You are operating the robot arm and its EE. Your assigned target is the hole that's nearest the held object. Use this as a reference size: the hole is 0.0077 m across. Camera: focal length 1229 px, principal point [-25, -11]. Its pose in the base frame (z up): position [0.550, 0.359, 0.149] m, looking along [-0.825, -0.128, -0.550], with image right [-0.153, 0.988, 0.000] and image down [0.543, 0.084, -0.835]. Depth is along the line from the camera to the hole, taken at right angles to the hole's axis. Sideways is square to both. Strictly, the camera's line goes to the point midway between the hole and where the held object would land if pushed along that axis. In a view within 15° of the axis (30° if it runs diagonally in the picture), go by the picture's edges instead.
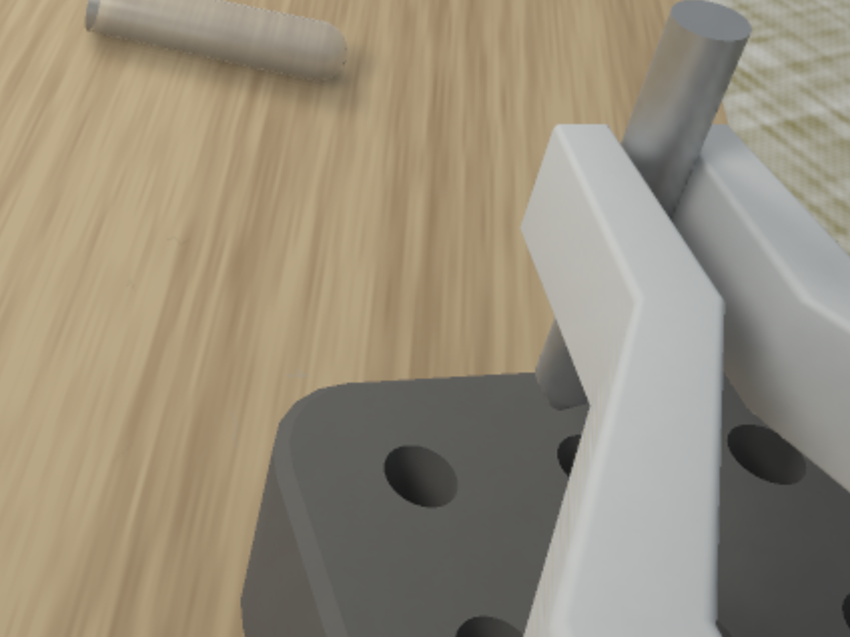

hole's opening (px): [595, 464]
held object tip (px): [557, 403]
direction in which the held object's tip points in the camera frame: [0.00, 0.84, 0.55]
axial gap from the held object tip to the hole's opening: 7 mm
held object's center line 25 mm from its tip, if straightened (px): [624, 234]
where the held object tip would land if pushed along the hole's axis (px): [539, 446]

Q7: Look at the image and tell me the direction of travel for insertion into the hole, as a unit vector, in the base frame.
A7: [0.00, 0.00, -1.00]

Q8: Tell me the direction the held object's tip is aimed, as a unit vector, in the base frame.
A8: [0.00, 0.00, -1.00]

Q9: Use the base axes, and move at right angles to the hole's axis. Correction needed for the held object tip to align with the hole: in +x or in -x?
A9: +x
